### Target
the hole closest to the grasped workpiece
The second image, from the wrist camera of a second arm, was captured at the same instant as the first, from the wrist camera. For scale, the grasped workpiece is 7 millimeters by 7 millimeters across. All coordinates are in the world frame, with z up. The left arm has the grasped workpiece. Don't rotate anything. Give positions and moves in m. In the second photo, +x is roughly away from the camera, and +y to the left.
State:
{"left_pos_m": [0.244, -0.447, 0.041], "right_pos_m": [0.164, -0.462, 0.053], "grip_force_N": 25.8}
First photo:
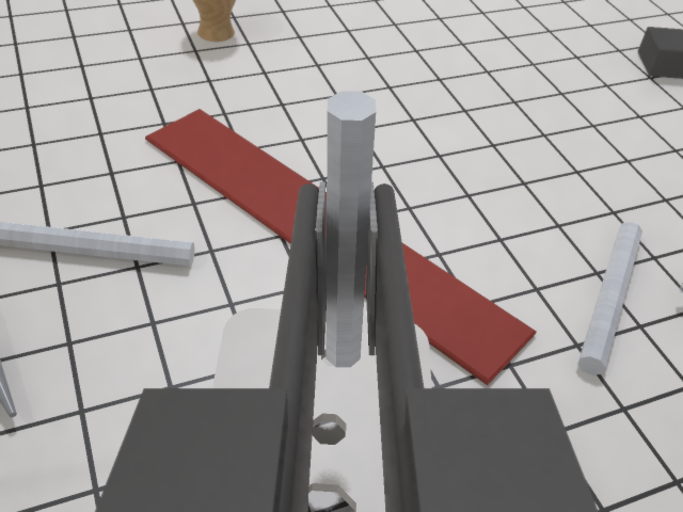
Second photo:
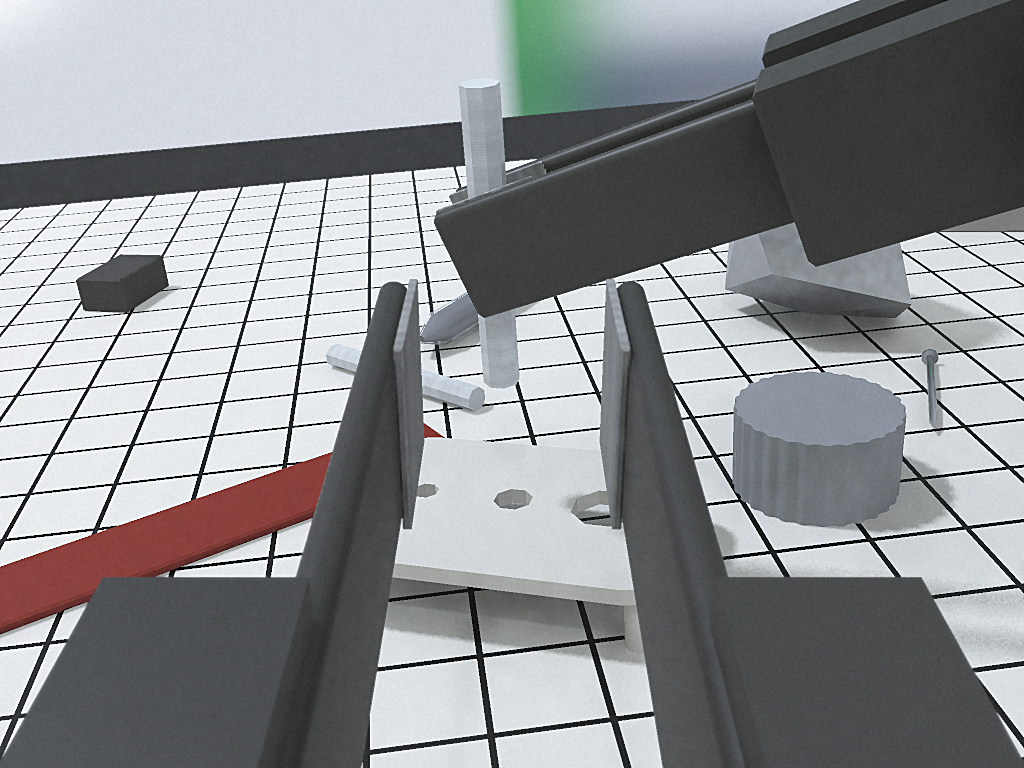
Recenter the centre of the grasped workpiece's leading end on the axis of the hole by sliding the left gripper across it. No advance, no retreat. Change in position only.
[-0.001, -0.001, 0.000]
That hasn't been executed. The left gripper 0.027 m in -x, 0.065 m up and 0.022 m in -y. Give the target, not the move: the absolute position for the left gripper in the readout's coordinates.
[0.217, -0.469, 0.106]
